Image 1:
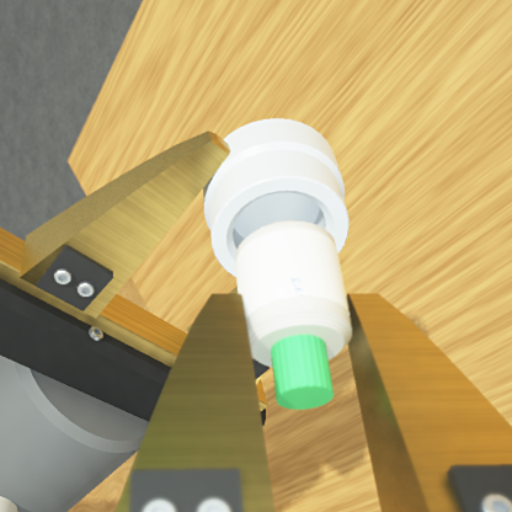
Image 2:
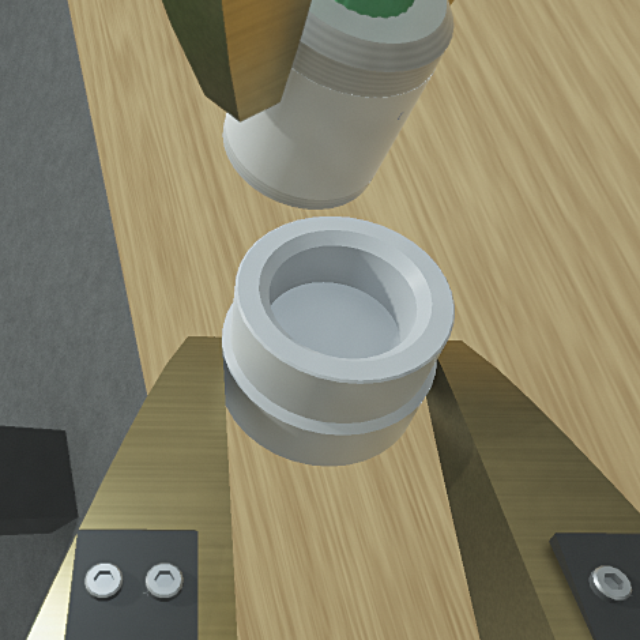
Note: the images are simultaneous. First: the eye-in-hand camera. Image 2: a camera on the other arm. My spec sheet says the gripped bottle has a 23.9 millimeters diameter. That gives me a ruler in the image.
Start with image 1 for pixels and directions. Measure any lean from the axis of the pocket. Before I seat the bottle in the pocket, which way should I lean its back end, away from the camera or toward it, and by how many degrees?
Toward the camera, by 11 degrees.
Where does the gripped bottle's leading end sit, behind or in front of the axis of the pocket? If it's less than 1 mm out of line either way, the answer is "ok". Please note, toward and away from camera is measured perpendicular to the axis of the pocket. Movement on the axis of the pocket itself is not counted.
In front
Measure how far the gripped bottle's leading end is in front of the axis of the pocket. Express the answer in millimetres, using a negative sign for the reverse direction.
+13.9
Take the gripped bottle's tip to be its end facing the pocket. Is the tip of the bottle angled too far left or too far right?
Too far right
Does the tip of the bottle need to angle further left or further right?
Further left
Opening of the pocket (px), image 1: [280, 236]
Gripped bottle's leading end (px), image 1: [284, 248]
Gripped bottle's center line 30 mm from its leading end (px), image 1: [299, 358]
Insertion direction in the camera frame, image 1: [-0.04, -0.75, 0.66]
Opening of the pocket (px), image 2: [345, 291]
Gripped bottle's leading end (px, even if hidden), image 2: [296, 155]
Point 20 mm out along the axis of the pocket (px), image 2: [373, 201]
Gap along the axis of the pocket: 21.5 mm
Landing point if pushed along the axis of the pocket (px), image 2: [278, 256]
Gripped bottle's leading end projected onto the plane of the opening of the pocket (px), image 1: [273, 195]
